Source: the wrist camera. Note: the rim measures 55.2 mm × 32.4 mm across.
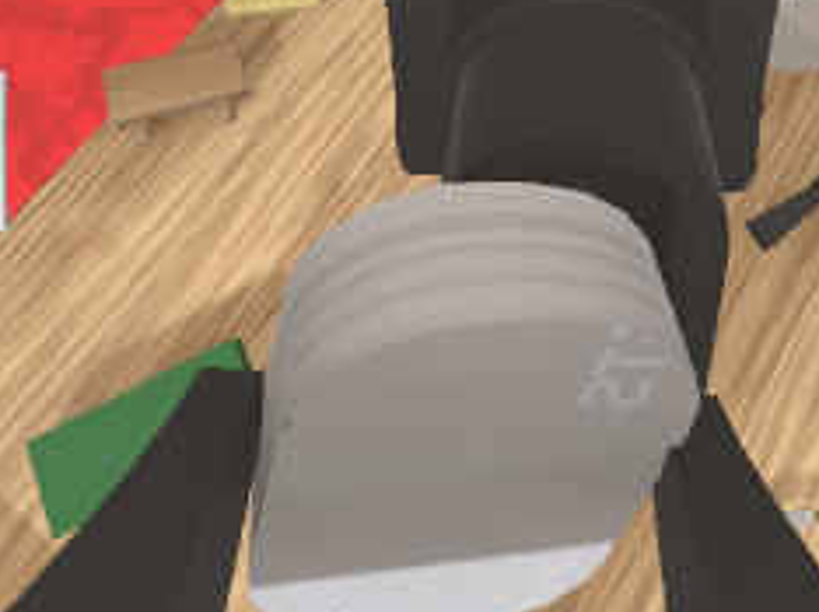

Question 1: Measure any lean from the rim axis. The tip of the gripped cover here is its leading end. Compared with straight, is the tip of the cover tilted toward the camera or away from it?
The tip is tilted 7.2° toward the camera.
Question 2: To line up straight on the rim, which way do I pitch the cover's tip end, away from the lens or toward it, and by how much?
Away from the lens, 7.2°
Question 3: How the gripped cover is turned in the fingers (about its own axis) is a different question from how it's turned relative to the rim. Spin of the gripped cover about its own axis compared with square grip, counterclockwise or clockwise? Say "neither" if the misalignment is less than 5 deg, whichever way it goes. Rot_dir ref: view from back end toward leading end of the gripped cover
Clockwise
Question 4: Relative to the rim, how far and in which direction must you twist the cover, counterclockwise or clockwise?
Twist it 13.3° counterclockwise.
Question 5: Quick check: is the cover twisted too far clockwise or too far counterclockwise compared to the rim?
clockwise
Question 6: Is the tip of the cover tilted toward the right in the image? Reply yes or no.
no
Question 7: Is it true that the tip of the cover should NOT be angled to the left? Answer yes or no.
yes
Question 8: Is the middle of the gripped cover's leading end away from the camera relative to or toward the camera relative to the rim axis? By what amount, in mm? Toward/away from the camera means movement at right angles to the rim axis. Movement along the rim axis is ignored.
Toward, 2 mm
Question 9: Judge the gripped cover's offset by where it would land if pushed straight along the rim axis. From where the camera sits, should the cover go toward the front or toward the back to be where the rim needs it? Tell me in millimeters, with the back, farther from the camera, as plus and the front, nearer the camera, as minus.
+2 mm
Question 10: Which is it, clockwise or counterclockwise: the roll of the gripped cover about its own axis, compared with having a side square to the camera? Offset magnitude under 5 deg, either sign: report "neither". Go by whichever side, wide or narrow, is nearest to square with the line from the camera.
Clockwise
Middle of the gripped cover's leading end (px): (444, 368)
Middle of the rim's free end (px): (575, 321)
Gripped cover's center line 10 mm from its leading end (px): (455, 464)
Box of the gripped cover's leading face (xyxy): [257, 180, 652, 504]
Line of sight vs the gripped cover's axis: 60.1 deg
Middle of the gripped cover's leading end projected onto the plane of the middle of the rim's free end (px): (453, 300)
